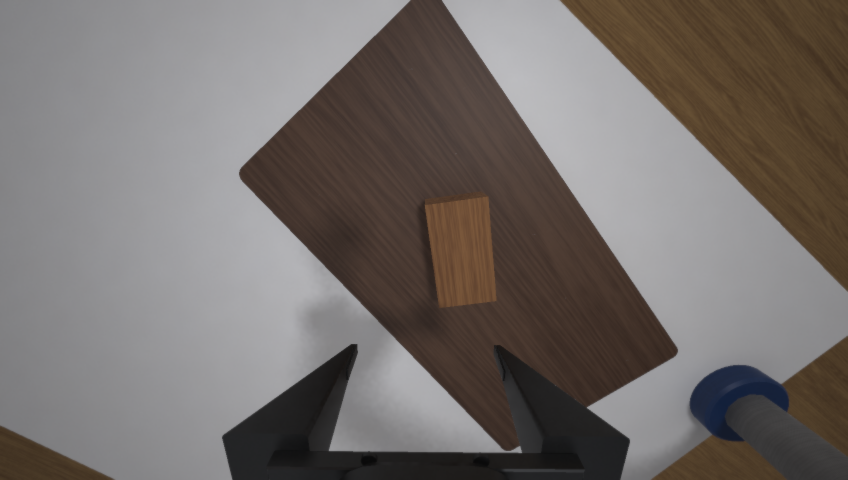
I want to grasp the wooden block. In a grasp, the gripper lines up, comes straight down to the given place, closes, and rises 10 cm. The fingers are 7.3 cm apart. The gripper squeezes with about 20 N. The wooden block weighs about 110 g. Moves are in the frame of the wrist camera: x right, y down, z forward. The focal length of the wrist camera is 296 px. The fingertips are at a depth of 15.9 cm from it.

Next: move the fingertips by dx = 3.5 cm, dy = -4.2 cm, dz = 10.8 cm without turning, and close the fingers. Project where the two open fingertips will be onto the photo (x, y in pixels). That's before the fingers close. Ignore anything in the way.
[423, 258] and [504, 258]

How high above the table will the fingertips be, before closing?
3.4 cm

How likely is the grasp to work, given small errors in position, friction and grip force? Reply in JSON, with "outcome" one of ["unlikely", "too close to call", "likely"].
{"outcome": "too close to call"}
